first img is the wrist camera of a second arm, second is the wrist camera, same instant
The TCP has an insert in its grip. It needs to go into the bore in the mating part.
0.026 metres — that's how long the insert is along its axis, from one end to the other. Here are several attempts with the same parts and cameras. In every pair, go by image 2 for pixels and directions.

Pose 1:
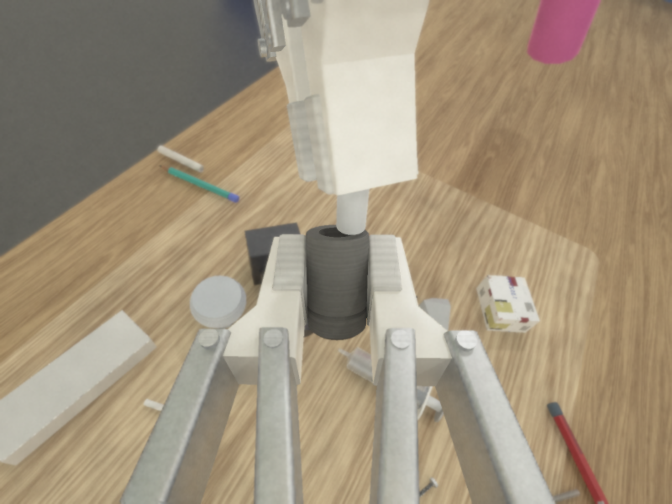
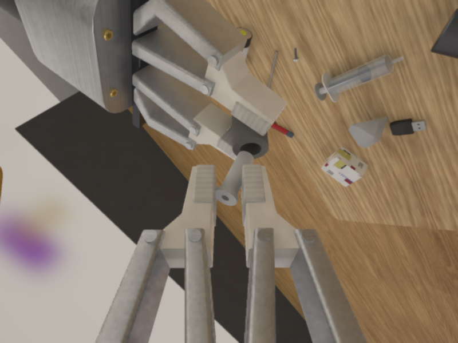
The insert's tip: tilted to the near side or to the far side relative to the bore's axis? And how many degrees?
9° to the far side

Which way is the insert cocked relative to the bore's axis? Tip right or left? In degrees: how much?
23° right
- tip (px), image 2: (245, 157)
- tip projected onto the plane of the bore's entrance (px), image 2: (245, 153)

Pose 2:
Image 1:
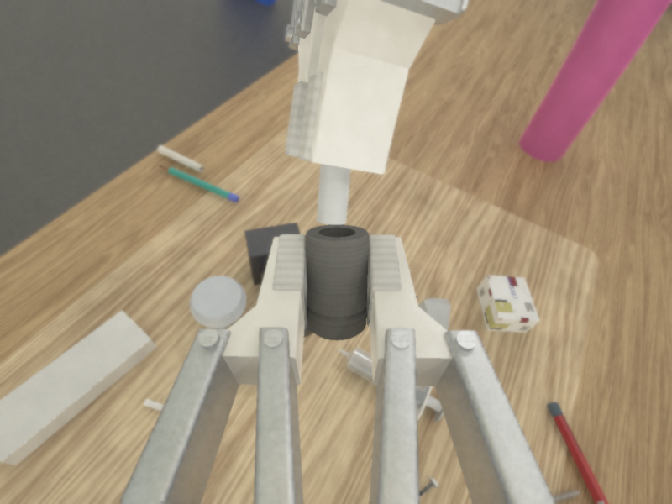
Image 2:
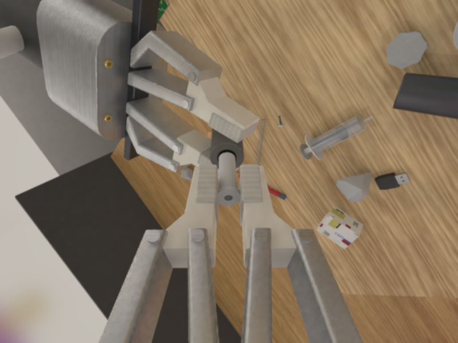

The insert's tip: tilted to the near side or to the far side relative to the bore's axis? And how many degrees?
5° to the near side

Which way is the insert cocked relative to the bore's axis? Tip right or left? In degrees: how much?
1° left
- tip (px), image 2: (226, 158)
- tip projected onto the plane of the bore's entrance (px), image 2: (226, 155)

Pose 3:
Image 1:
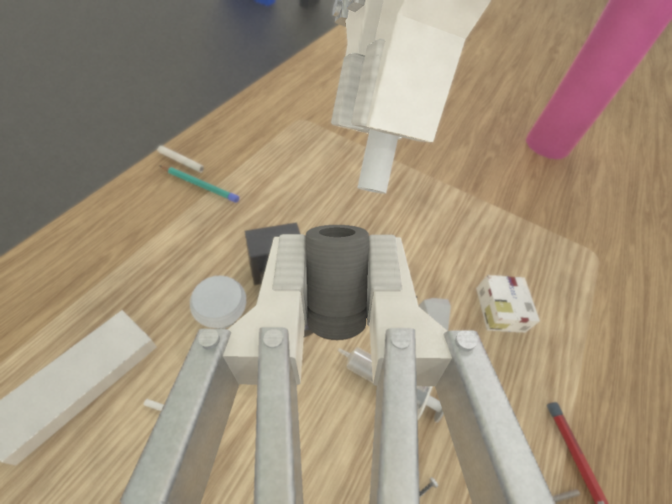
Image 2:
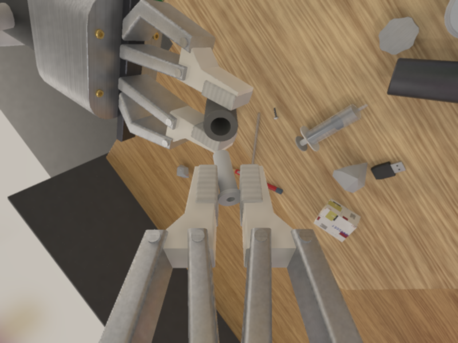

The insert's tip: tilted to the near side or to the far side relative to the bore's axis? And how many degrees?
15° to the near side

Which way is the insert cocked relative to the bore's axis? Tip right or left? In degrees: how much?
10° left
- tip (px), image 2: (221, 155)
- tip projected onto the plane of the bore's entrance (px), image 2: (221, 143)

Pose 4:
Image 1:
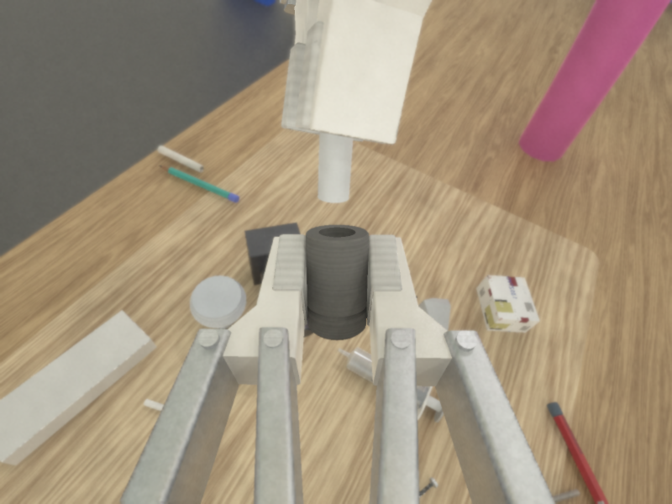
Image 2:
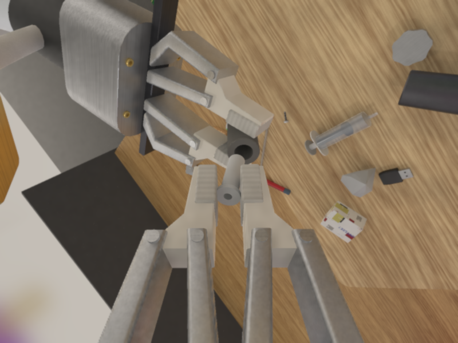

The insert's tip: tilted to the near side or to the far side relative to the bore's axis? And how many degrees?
1° to the far side

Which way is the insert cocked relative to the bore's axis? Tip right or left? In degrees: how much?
10° right
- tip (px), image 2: (236, 160)
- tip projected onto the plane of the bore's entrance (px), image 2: (236, 149)

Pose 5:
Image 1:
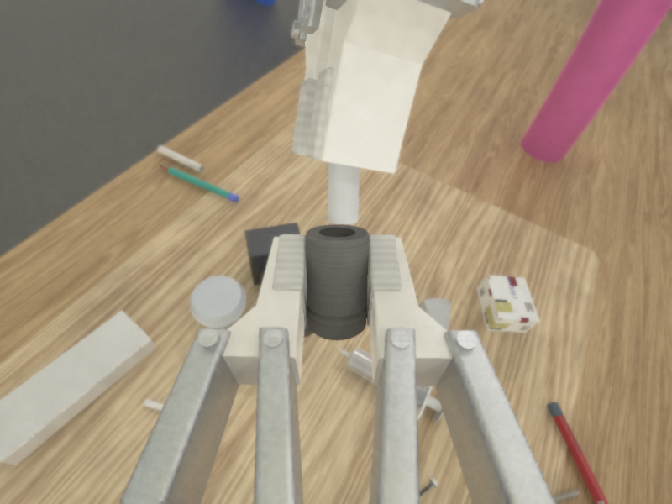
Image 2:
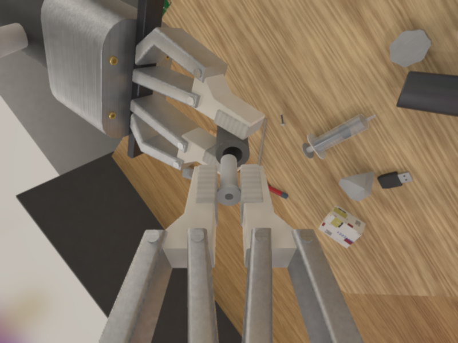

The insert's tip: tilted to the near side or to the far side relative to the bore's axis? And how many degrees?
0°

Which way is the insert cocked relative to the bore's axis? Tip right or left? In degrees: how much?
0°
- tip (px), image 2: (228, 160)
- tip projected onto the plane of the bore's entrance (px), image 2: (228, 156)
